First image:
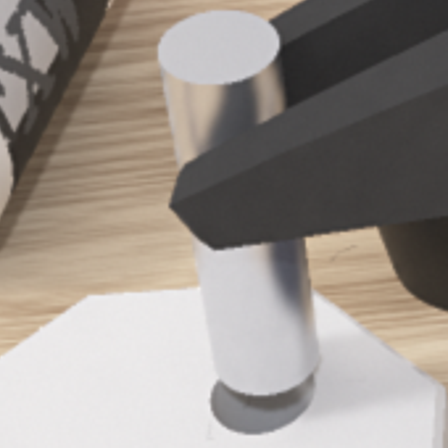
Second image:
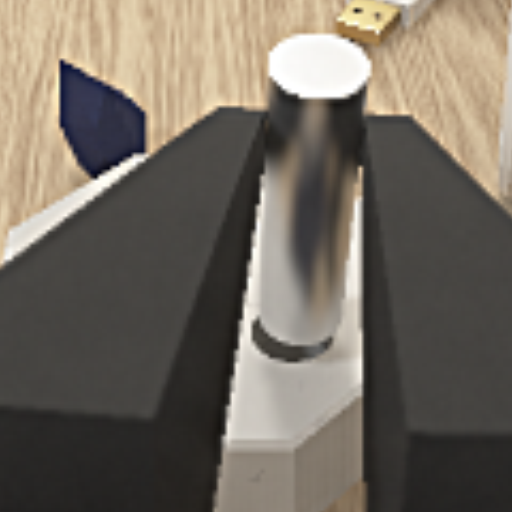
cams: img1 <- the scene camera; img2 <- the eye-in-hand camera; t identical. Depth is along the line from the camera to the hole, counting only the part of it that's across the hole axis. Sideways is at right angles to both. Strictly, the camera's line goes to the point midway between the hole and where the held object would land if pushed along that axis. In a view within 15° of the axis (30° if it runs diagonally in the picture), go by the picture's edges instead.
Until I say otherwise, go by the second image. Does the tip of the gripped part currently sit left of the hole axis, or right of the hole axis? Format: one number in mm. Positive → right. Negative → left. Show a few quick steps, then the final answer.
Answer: Bottom at [300, 312], hole at [293, 331]
Gap along the axis ≈ 5.8 mm
Pushed straight in, it lands at [300, 338]
Its miss has a component of 7.2 px right
Scale that way ≈ 6.34 px/mm
Offset = 7.2 / 6.34 = 1.1 mm
So: 1.1

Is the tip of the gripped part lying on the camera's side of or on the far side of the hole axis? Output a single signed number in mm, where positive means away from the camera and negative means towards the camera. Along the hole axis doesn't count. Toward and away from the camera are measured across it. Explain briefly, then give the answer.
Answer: The second image: bottom at [300, 312], hole at [293, 331]
The first image: bottom at [266, 356], hole at [262, 392]
Let g be the gap along the axis, d the offset away from the second image's camera, and s the offset to the right in the second image
s ≈ 1.1 mm
In the second image it looks 2.9 mm out along the axis: 0.69 g + 0.72 d = 2.9
In the first image it looks 1.9 mm across the axis (right is positive): -0.94 d + 0.35 s = 1.9
Solving: g = 5.9 mm, d = -1.6 mm
So: -1.6

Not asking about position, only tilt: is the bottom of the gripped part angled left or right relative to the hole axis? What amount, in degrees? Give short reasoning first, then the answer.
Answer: Bottom at [300, 312]
30 mm back along its center line: [310, 175]
If it were straight, that would be at [298, 162]
The difference has a component of 11.9 px right
At about 7.19 px/mm, that's 11.9 / 7.19 = 1.7 mm
Its tail end leans asin(1.7 / 30) = 3° that way, so its bottom points left
So: left, 3°

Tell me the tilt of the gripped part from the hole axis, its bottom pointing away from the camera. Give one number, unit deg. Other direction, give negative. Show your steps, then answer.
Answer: If it were straight, the gripped part would be seen about 44° from end-on
It's seen about 39° from end-on
Its tail end leans 44 - 39 = 5° towards the camera, so its bottom points away from the camera
So: 5
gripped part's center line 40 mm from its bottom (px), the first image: [229, 115]
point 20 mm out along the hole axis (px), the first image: [228, 289]
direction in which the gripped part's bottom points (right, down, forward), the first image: [-0.05, 0.75, 0.66]
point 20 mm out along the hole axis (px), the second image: [291, 238]
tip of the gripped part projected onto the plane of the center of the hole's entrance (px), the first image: [276, 385]

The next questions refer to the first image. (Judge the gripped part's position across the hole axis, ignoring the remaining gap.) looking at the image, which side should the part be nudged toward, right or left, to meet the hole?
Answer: left

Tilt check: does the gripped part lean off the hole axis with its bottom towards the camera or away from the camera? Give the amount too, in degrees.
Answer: towards, 1°

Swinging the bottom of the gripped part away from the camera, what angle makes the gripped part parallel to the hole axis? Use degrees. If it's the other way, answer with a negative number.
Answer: 1
